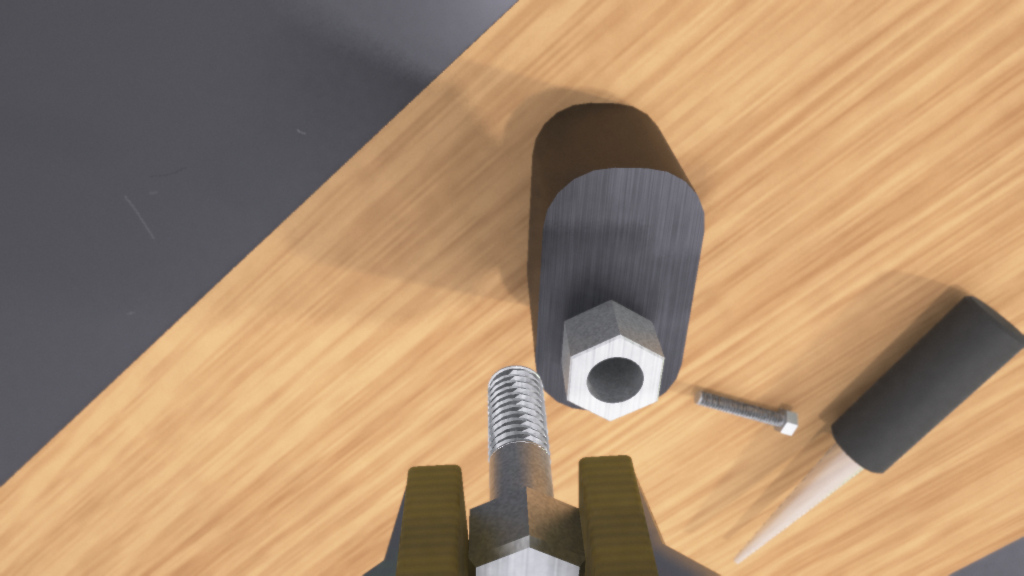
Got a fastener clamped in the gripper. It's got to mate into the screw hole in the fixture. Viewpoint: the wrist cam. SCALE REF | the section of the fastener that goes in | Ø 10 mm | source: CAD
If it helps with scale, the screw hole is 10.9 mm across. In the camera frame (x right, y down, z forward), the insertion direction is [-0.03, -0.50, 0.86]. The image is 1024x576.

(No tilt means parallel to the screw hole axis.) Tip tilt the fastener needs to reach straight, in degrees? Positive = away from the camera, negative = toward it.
+3°

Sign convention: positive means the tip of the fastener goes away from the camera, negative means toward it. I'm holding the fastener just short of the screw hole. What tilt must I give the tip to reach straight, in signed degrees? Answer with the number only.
3

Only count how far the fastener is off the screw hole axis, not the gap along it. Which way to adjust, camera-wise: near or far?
Far.

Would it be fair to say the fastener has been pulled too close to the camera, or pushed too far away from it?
pulled

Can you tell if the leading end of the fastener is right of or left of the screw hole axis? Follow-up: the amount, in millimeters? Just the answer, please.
Left, 18.2 mm

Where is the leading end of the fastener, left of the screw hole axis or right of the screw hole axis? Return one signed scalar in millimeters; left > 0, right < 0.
18.2
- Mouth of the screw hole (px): [615, 380]
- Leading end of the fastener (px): [515, 385]
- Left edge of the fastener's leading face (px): [488, 389]
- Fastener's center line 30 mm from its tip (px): [522, 518]
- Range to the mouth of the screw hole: 15.2 cm
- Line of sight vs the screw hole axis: 38 deg
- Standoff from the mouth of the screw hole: 6.9 mm
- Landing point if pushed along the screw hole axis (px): [513, 362]
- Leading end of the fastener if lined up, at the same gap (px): [620, 403]
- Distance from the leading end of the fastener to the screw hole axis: 19.6 mm
